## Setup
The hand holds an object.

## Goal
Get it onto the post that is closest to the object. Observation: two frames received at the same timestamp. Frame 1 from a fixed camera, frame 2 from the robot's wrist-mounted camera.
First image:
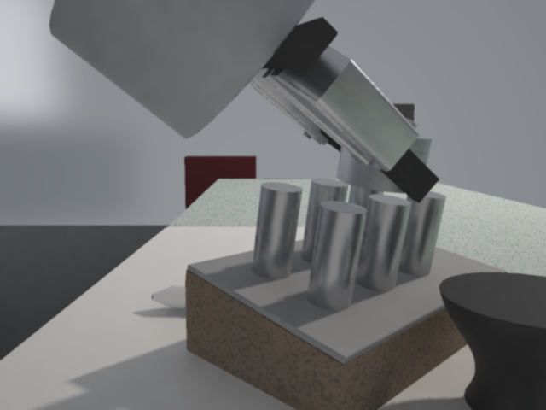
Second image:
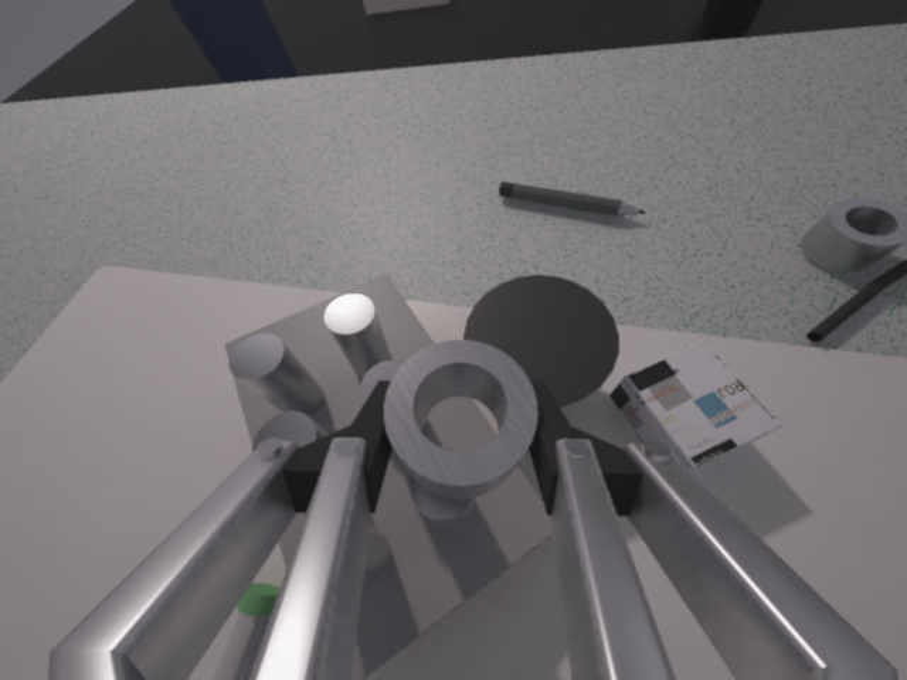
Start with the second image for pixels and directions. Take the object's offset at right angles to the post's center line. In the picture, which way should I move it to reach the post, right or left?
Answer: left

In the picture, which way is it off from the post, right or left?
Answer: right

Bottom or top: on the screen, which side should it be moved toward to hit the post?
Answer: bottom

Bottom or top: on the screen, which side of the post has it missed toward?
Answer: top

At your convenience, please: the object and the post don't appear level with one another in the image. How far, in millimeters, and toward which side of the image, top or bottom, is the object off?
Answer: Toward the top, 11.2 mm
